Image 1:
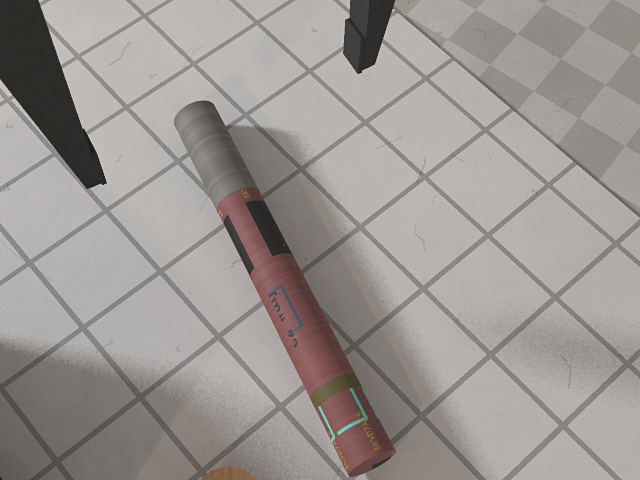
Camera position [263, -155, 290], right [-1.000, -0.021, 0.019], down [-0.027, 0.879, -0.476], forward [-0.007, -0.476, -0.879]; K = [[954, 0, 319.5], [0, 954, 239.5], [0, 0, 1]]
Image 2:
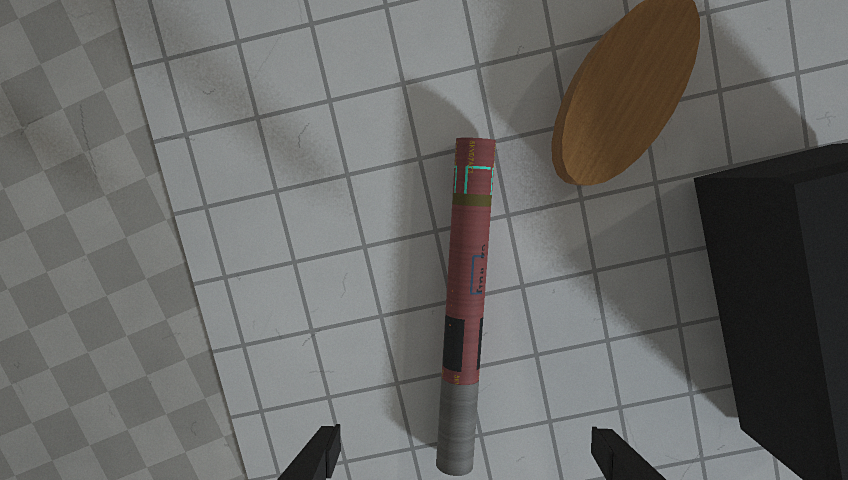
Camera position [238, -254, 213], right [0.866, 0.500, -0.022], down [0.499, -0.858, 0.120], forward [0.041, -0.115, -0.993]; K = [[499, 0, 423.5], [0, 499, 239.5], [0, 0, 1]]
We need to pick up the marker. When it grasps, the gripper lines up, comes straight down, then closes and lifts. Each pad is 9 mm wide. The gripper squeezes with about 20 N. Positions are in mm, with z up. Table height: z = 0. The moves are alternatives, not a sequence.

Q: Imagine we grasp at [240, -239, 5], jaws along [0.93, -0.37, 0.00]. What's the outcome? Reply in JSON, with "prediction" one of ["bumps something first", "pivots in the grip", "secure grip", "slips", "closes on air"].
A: {"prediction": "slips"}

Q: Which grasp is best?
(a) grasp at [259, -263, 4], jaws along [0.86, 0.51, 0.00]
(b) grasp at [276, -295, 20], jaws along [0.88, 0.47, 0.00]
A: (a)

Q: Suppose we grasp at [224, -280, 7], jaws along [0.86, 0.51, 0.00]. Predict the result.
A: A finger hits the marker on the way in.

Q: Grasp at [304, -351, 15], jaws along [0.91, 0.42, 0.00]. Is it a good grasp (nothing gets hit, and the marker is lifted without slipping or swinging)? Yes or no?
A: No

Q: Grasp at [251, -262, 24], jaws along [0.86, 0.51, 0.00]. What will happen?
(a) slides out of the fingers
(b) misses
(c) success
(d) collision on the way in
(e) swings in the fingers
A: b

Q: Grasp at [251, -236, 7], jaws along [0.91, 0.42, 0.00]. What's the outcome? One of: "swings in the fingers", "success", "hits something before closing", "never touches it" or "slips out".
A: hits something before closing
